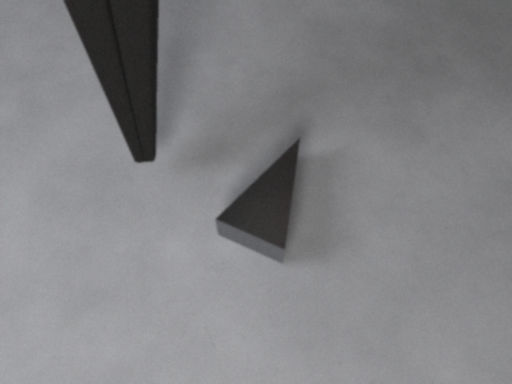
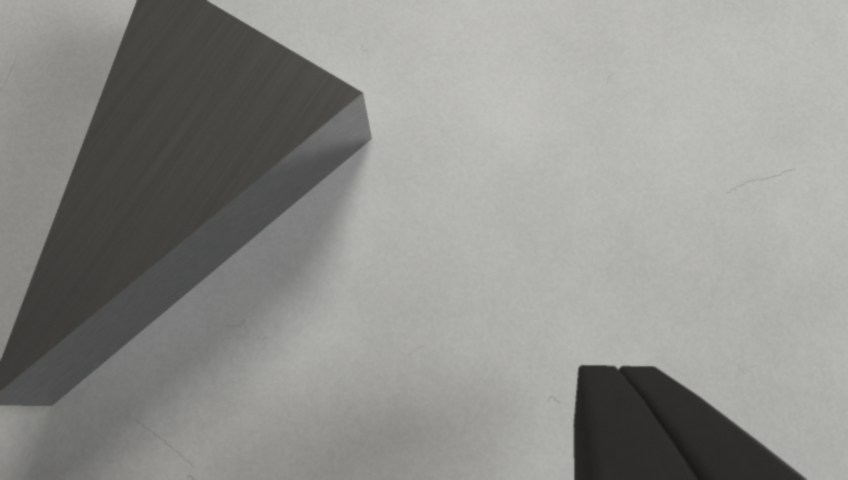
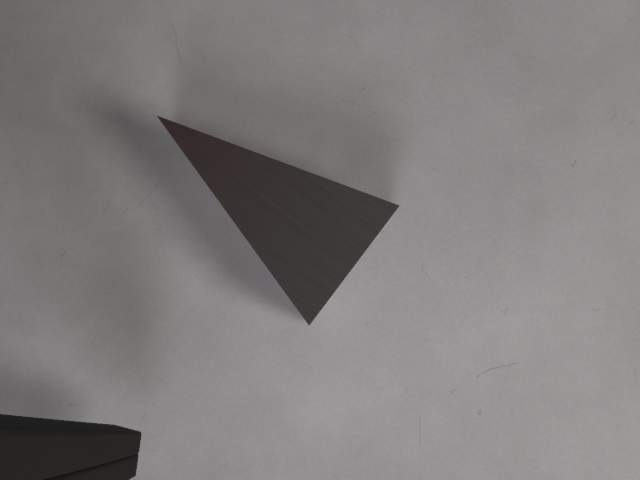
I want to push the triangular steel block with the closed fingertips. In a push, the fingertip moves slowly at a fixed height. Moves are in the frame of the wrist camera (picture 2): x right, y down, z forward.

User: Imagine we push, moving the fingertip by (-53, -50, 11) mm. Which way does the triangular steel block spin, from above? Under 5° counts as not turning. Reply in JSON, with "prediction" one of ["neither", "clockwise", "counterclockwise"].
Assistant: {"prediction": "counterclockwise"}
